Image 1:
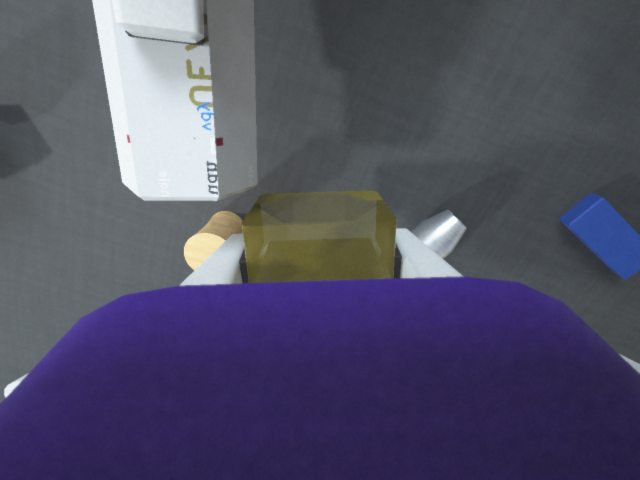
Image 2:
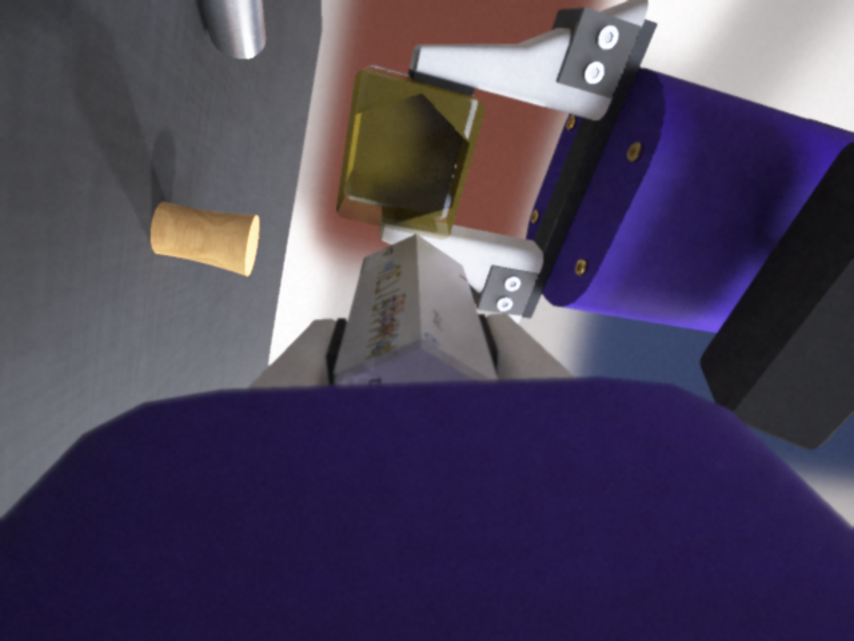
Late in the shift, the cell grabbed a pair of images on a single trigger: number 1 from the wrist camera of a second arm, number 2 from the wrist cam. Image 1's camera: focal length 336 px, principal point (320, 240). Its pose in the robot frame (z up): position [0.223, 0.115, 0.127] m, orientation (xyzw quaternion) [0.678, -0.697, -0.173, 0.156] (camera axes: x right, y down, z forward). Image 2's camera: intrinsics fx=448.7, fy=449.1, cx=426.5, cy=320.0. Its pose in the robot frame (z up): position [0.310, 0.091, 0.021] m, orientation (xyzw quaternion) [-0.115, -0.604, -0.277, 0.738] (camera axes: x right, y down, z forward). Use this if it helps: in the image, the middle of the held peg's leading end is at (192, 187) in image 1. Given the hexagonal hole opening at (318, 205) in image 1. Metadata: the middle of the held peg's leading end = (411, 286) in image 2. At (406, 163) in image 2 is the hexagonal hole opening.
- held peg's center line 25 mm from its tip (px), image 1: (182, 76)
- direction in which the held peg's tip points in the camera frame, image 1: [-0.05, 0.93, 0.36]
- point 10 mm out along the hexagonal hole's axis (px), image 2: (406, 172)
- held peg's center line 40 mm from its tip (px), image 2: (412, 362)
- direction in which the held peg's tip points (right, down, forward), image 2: [-0.04, -0.46, 0.89]
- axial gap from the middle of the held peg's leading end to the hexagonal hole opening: 8.0 mm
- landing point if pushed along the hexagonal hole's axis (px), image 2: (411, 274)
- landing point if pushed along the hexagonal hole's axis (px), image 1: (197, 218)
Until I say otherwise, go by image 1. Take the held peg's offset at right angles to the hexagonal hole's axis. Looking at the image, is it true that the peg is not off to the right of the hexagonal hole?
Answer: Yes
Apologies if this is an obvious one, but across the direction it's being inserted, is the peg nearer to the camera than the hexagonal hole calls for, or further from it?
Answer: nearer
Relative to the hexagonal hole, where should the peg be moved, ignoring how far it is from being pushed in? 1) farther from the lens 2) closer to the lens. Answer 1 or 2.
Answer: 1
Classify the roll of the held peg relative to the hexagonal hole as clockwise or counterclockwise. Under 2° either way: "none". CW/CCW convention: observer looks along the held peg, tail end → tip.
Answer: counterclockwise
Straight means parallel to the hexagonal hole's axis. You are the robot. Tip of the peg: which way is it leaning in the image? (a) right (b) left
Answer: b
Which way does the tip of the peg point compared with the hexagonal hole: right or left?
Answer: Left
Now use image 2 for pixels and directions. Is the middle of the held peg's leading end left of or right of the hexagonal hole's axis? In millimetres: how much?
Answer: right, 2.8 mm
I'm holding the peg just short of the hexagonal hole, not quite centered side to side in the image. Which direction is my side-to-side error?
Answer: Rightward.
